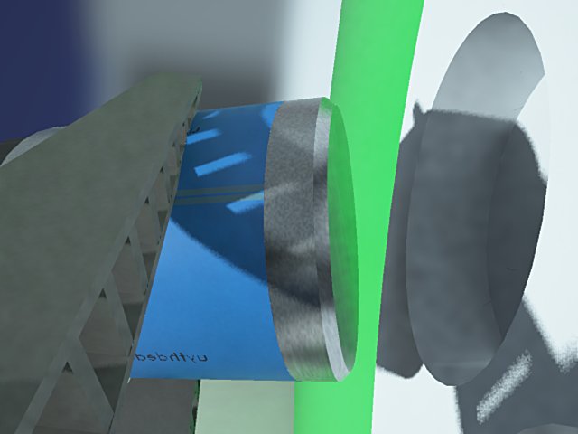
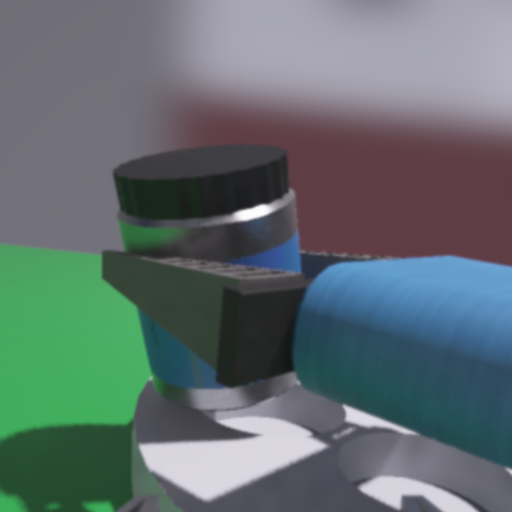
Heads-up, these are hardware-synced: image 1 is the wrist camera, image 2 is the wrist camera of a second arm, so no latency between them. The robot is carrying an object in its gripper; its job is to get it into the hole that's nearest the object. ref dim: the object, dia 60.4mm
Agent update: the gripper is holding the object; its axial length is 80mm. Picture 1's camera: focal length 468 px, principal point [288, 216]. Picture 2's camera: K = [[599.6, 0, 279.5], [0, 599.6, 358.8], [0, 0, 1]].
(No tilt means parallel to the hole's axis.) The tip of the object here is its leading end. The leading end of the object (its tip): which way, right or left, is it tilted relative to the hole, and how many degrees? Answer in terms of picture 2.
Right, 11°
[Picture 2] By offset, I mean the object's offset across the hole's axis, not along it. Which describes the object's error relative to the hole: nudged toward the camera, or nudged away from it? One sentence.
It's nudged toward the camera.
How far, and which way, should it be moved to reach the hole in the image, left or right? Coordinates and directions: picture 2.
17.7 mm right
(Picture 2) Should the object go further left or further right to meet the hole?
right
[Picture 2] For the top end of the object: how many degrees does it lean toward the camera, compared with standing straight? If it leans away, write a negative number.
+11°
